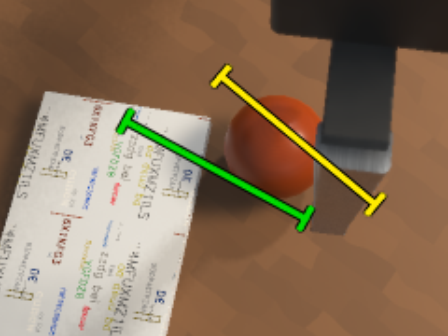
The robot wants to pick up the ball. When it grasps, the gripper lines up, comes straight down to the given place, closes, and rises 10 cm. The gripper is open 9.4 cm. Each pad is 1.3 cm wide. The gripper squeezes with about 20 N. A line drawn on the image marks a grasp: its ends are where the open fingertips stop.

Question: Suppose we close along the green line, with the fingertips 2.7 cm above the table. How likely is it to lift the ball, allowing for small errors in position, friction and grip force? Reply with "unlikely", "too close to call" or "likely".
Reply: unlikely
